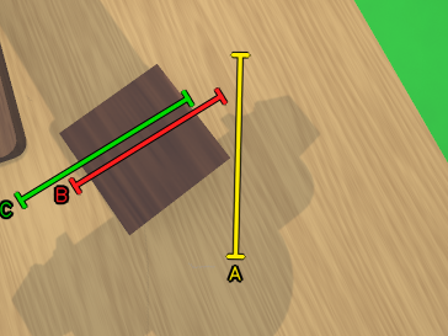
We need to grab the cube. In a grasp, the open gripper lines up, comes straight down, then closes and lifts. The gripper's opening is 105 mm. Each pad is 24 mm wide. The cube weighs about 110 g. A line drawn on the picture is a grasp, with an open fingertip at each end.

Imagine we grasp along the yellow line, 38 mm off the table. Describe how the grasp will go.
A finger catches its edge, and pushes it aside.
